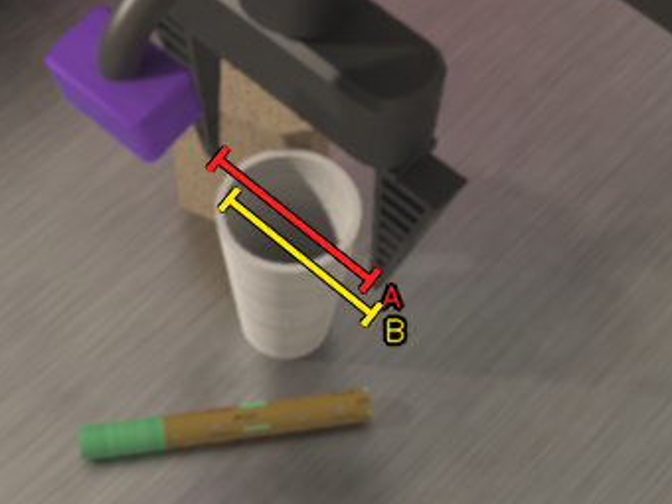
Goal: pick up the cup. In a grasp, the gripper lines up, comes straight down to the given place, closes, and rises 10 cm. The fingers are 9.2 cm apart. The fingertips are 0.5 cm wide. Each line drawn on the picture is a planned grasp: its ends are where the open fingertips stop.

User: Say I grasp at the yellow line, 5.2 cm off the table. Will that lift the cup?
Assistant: Yes
